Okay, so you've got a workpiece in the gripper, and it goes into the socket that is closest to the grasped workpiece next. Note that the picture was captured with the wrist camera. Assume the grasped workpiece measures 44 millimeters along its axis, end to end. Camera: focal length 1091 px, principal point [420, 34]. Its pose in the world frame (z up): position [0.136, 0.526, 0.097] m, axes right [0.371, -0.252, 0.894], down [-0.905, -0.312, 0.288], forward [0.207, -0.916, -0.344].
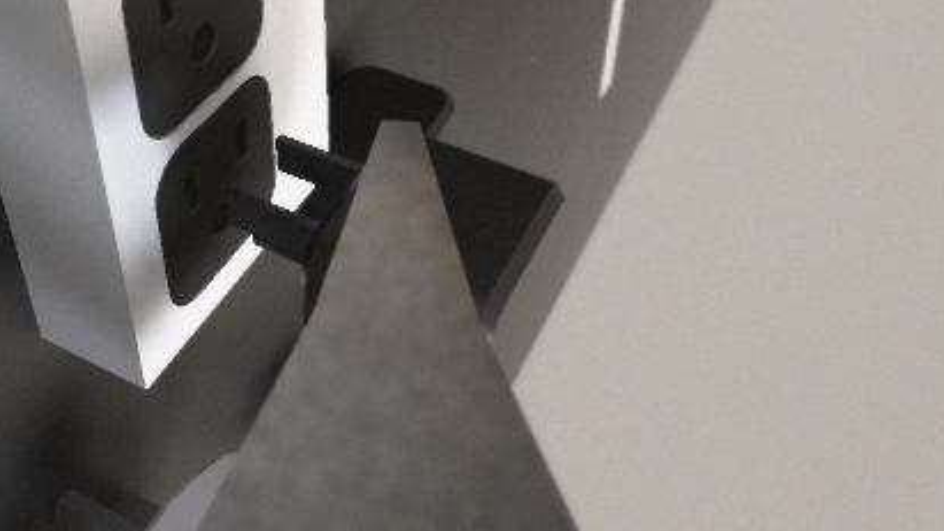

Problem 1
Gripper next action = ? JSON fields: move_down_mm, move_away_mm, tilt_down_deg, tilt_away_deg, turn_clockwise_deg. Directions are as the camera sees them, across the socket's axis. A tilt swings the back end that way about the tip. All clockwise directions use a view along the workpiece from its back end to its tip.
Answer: {"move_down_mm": 0.3, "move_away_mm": -0.2, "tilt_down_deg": 0, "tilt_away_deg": 0, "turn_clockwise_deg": 0}
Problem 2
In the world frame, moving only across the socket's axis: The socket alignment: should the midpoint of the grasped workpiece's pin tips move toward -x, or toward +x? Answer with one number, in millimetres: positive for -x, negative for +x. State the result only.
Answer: 0.3
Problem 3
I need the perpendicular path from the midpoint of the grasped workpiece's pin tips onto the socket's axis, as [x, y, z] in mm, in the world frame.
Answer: [-0.3, 0.2, 0.0]
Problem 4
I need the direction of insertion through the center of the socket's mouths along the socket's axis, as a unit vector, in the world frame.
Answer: [0.00, 0.00, -1.00]
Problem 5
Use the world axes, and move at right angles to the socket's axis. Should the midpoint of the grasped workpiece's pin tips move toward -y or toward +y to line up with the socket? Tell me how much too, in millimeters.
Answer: +y, 0.2 mm
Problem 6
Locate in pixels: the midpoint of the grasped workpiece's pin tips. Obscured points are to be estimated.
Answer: [256, 202]
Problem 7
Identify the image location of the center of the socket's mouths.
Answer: [221, 190]
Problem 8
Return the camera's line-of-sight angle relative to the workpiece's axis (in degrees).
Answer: 65°
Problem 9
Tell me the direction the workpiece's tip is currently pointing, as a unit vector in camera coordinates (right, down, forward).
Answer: [-0.89, -0.29, 0.35]
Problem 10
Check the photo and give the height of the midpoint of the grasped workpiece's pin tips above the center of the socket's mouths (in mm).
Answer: 6.0 mm
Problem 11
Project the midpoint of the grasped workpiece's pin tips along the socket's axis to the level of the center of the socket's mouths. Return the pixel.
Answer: [223, 188]
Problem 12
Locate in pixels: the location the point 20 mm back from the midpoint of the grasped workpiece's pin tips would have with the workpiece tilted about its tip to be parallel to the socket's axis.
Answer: [373, 249]
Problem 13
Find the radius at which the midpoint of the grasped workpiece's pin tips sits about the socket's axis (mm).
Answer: 0.4 mm
